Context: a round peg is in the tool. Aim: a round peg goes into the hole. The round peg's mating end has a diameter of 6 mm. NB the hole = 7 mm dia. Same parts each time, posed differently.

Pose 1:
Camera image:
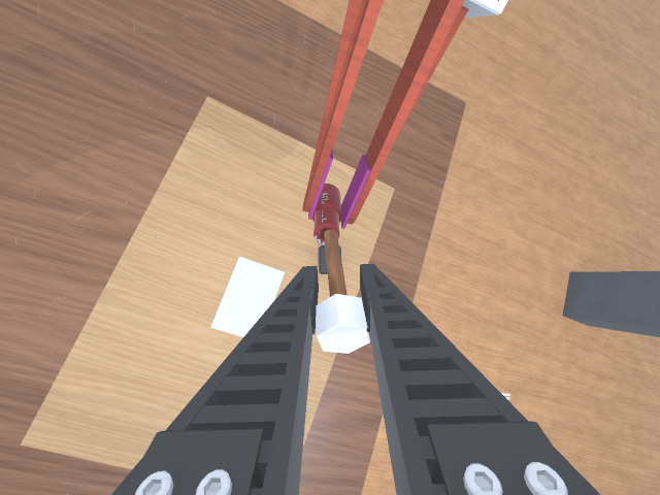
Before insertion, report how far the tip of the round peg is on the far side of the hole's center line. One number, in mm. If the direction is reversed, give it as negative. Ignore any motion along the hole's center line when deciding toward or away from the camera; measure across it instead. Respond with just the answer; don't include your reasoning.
-1.2

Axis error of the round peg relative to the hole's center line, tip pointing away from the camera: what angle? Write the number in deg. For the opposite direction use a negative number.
-2

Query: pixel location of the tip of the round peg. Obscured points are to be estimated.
[330, 233]

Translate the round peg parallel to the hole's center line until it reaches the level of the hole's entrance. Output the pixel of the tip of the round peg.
[330, 233]

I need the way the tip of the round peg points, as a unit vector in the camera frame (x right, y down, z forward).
[-0.09, -0.65, 0.76]

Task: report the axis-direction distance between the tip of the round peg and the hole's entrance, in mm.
0.3 mm

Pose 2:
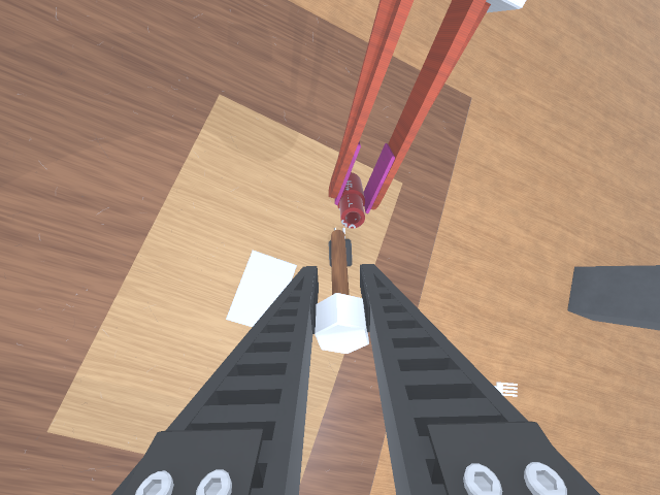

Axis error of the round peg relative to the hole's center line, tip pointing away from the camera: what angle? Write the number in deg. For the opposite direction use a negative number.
-1

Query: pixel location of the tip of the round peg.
[337, 234]

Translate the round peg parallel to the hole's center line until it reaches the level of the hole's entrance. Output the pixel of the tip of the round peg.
[337, 219]

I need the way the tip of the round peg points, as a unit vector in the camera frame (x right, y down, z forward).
[-0.01, -0.64, 0.77]

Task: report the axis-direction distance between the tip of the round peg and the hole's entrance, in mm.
11.6 mm

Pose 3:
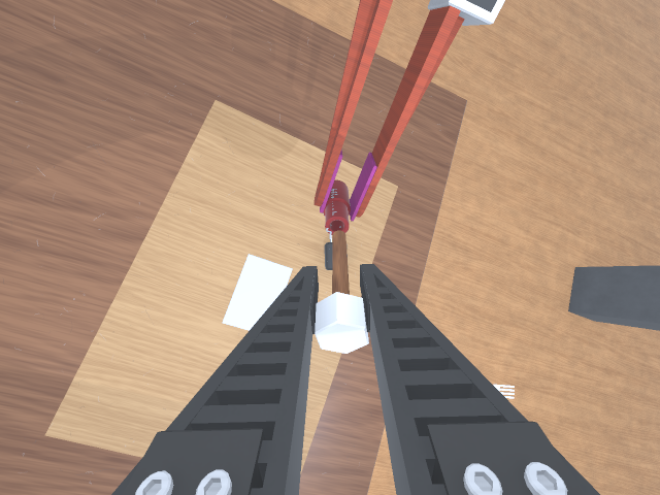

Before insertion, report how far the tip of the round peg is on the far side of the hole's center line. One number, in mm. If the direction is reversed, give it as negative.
-3.5

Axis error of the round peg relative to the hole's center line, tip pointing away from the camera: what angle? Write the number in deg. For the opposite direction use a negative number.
0

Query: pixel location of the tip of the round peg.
[339, 234]

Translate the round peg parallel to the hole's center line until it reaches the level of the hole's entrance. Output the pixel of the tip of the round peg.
[338, 220]

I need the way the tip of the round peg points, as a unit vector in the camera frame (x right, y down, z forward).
[0.00, -0.63, 0.78]

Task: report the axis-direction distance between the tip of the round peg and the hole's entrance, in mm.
11.0 mm

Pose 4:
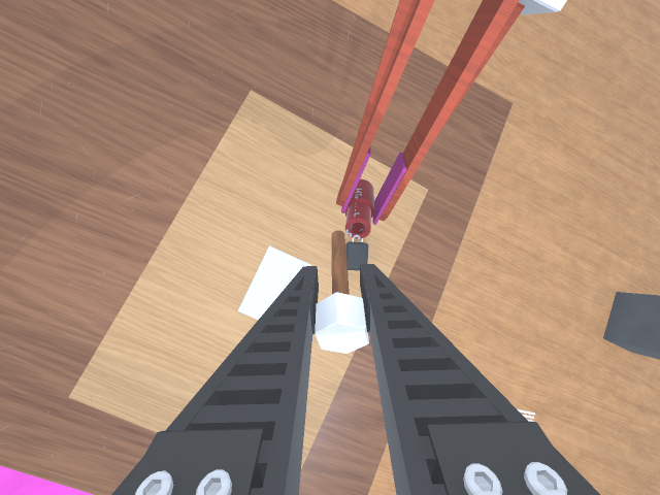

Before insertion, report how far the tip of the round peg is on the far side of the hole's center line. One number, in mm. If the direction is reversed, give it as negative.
0.5

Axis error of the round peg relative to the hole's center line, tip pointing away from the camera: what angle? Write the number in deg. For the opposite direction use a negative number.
1

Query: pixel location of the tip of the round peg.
[338, 234]

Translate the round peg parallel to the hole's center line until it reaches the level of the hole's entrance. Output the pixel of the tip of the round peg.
[339, 228]

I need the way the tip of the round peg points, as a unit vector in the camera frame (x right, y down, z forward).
[-0.01, -0.63, 0.78]

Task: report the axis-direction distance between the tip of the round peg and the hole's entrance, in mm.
4.9 mm
